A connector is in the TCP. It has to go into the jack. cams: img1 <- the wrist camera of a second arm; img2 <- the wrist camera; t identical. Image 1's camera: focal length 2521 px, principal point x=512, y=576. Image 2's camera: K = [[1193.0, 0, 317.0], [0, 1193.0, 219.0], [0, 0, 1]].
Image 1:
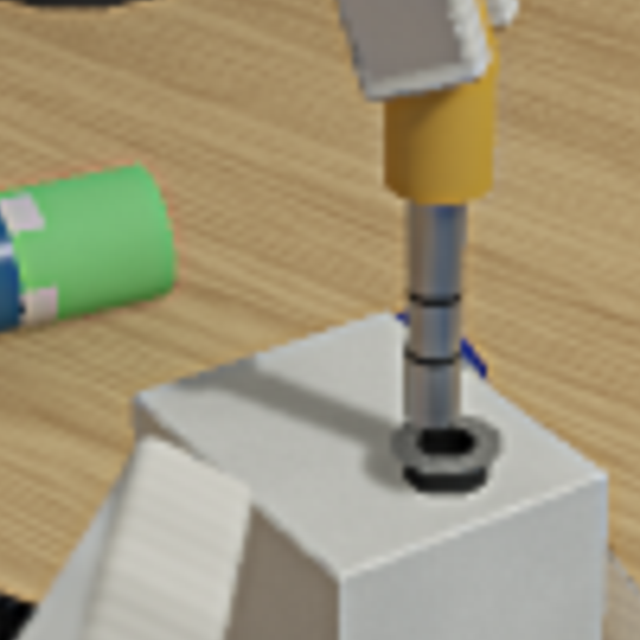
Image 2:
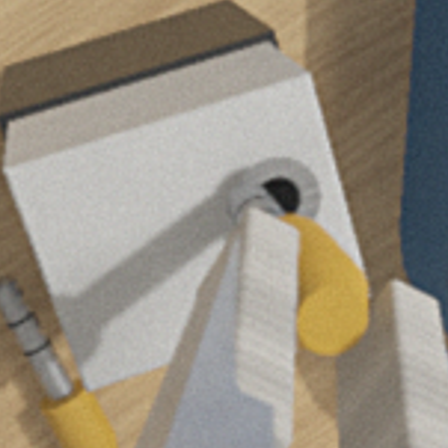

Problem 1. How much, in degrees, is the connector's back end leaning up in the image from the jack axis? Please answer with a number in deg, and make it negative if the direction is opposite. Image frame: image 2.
2
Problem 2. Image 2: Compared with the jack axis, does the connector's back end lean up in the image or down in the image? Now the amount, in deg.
up, 2°
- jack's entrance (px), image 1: x=446, y=442
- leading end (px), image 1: x=431, y=421
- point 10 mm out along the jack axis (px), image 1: x=446, y=365
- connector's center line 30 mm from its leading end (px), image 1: x=438, y=180
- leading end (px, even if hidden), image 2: x=247, y=203
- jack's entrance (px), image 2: x=278, y=199
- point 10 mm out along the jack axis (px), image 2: x=291, y=218
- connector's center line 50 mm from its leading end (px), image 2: x=329, y=316
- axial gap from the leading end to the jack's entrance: 0.2 mm
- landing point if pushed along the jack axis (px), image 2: x=247, y=203
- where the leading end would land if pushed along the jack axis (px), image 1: x=431, y=423
